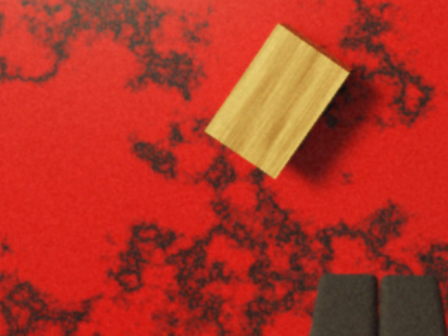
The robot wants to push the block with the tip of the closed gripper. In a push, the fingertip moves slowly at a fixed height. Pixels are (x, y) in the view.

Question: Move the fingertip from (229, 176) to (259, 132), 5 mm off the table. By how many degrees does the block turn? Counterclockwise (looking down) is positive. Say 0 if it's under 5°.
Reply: 0
